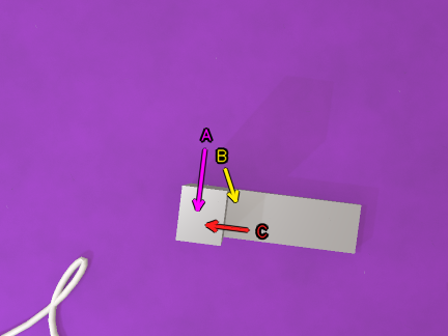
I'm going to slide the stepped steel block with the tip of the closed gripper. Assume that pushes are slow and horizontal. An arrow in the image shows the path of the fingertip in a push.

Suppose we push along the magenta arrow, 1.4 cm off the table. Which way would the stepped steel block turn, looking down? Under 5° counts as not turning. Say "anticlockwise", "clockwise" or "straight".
anticlockwise
